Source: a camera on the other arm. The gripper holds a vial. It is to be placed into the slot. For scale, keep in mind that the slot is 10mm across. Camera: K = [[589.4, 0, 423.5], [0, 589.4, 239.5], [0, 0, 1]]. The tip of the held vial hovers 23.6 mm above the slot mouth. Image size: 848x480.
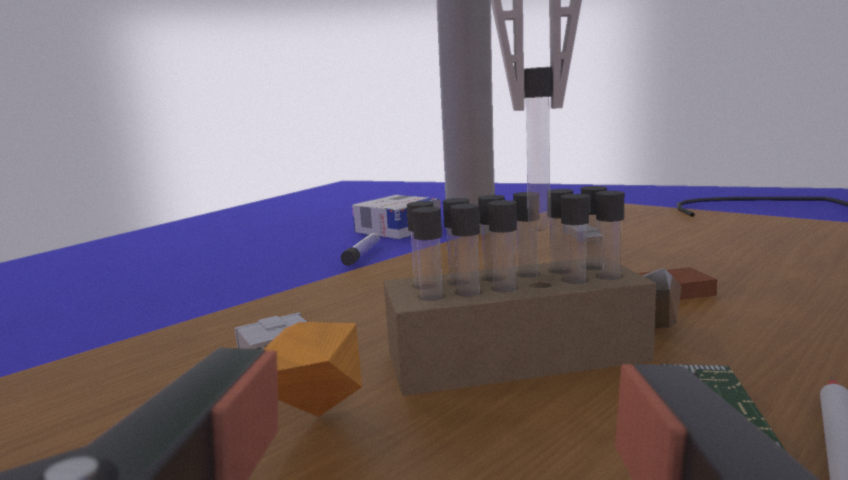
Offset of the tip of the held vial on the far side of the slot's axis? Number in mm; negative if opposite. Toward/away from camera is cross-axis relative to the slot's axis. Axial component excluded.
0

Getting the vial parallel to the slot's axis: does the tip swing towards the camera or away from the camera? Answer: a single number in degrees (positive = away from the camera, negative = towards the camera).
0
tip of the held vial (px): [539, 230]
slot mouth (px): [540, 283]
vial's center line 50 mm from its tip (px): [537, 110]
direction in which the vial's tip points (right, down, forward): [0.06, 0.97, 0.23]
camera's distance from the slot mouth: 26.2 cm
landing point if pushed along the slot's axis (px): [540, 283]
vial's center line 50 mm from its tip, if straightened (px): [537, 110]
